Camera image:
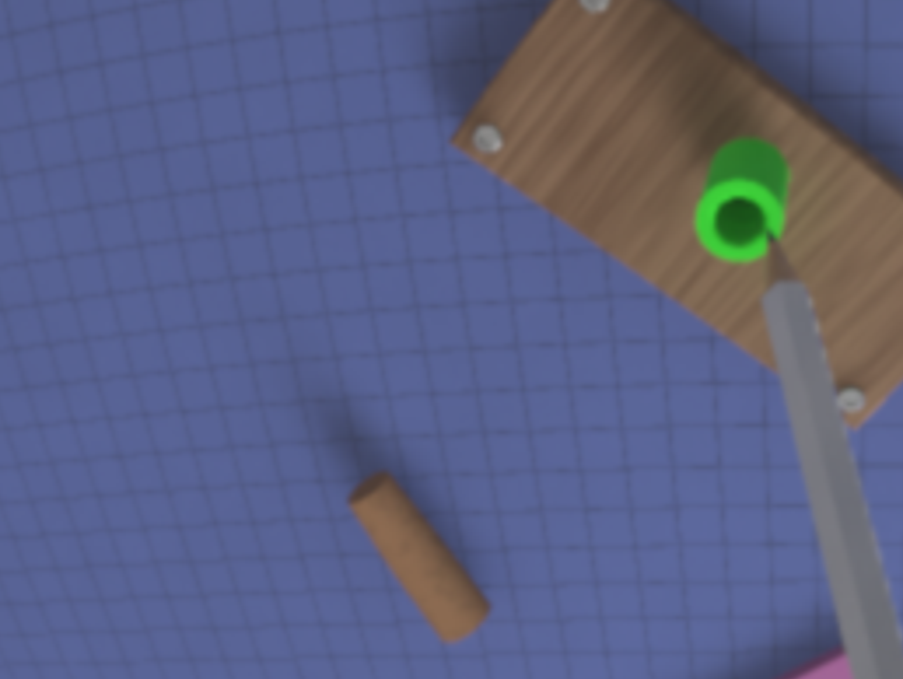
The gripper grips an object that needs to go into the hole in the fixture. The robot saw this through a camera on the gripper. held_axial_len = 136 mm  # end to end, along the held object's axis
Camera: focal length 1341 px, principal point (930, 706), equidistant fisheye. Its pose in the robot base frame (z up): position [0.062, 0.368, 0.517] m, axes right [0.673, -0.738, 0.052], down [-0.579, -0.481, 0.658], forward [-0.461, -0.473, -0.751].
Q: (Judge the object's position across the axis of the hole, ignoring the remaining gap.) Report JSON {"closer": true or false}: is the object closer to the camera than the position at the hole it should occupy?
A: {"closer": true}

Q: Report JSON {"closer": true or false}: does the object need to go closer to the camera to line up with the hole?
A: {"closer": false}

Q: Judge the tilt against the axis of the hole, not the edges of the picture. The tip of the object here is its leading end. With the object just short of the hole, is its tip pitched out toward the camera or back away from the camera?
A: Out toward the camera

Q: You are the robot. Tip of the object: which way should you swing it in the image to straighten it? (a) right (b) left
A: a

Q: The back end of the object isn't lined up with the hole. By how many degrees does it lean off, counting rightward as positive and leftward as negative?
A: +14°

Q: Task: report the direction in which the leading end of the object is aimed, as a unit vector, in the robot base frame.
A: [0.10, 0.34, -0.94]

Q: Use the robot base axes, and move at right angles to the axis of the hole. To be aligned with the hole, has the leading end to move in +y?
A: Yes

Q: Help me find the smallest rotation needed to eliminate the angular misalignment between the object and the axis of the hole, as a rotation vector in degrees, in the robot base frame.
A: [-20, 6, 0]
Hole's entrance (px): (739, 221)
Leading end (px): (768, 230)
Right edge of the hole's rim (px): (765, 225)
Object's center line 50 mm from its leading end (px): (831, 477)
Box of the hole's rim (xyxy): [712, 196, 765, 245]
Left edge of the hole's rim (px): (713, 217)
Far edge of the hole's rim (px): (734, 244)
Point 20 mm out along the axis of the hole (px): (728, 269)
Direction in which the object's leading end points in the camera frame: [-0.23, -0.83, 0.50]
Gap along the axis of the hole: 1.1 cm
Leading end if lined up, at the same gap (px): (733, 247)
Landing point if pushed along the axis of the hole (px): (772, 205)
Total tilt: 21°
